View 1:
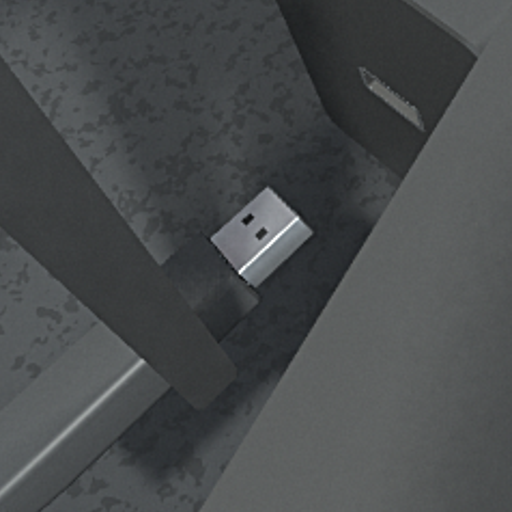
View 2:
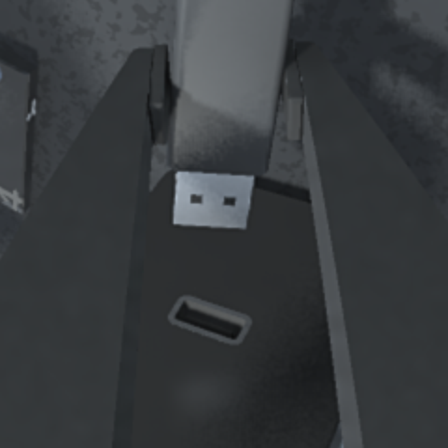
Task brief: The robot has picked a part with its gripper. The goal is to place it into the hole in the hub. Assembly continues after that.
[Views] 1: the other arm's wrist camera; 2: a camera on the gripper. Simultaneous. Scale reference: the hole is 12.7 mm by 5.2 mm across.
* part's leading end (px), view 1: (291, 208)
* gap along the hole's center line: 23.6 mm

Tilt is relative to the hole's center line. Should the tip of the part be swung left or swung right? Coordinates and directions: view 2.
It should be swung right.
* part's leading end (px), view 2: (209, 218)

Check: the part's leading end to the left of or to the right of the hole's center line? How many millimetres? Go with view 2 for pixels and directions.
0.1 mm right
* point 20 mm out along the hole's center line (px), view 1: (300, 181)
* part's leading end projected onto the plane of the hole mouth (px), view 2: (210, 308)
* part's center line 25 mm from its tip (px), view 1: (162, 328)

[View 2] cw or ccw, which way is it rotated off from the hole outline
ccw

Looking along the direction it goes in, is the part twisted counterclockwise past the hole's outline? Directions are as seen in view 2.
Yes.

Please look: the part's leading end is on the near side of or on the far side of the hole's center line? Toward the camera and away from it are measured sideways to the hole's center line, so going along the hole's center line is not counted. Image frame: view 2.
far side

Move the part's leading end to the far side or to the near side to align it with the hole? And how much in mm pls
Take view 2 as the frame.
2.8 mm to the near side
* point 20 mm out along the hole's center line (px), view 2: (209, 245)

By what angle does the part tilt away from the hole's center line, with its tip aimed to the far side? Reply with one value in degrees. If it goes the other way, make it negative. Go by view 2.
-4
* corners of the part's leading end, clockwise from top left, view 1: (267, 185), (299, 216), (315, 232), (283, 201)
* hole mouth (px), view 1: (391, 98)
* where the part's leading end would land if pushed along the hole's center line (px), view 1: (398, 109)
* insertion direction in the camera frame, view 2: [0.02, 0.81, 0.58]
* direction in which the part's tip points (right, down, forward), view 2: [-0.08, 0.85, 0.52]
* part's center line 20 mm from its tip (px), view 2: (221, 116)
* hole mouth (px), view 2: (209, 319)

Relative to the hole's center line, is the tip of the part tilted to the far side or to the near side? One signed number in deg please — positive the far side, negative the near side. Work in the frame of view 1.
-7
